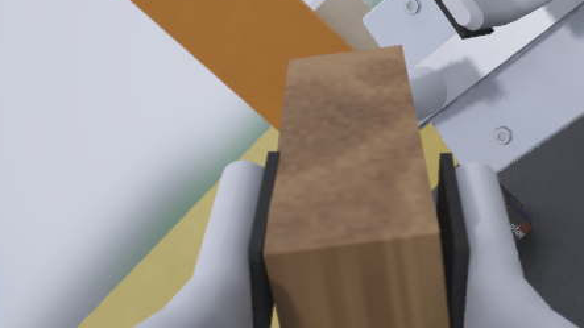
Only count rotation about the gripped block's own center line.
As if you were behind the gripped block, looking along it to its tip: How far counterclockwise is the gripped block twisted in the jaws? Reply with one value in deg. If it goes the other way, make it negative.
8

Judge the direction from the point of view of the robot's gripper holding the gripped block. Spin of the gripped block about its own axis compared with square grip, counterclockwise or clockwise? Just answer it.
Counterclockwise

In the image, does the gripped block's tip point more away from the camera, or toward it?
Away

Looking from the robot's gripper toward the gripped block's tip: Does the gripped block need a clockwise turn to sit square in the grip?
Yes
